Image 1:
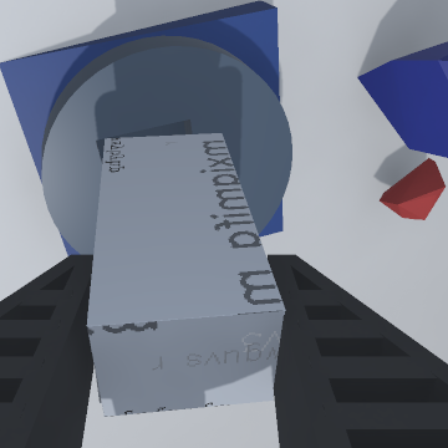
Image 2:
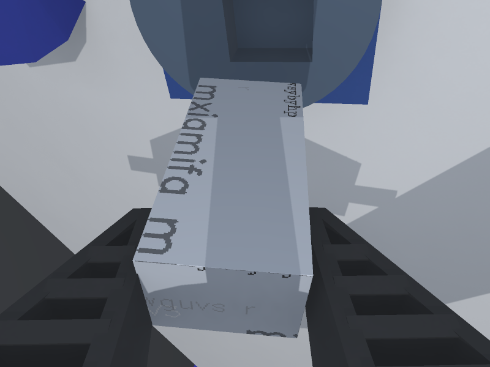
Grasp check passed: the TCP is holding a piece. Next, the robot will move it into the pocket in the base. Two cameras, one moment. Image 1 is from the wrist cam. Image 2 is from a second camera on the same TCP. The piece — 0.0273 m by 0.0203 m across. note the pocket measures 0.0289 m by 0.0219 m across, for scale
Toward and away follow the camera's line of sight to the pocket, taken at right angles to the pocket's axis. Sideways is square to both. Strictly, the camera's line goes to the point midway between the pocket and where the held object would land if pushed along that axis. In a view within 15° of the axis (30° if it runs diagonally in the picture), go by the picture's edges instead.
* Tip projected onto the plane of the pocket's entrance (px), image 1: (144, 126)
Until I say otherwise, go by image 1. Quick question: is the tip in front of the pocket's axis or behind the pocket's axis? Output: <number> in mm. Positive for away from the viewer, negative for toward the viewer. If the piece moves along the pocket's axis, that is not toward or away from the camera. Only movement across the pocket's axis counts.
-11.6
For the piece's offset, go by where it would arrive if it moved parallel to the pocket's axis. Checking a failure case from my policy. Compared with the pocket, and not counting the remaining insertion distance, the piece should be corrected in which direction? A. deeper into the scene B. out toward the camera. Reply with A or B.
A
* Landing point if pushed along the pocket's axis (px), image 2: (269, 64)
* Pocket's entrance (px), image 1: (150, 162)
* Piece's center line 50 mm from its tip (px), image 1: (183, 318)
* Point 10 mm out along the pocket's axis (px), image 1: (156, 177)
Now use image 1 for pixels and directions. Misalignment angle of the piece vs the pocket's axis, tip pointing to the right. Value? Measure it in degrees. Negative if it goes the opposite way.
+8.3
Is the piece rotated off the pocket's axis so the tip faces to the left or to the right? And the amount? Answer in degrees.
Right, 8.3 deg
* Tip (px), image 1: (165, 174)
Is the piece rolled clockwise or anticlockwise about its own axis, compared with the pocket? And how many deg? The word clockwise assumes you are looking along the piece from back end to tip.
Clockwise, 7.0 deg
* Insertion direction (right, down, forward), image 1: [-0.25, -0.56, 0.79]
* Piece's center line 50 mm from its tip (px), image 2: (229, 253)
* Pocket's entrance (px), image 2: (268, 29)
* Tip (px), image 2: (249, 113)
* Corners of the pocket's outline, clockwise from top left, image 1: (95, 140), (190, 119), (199, 182), (112, 203)
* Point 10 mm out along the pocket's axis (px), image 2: (262, 41)
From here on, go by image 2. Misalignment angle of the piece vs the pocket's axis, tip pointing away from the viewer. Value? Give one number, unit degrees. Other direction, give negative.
+3.9
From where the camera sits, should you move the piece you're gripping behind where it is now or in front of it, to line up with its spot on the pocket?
In front
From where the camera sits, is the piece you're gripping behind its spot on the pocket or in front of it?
Behind
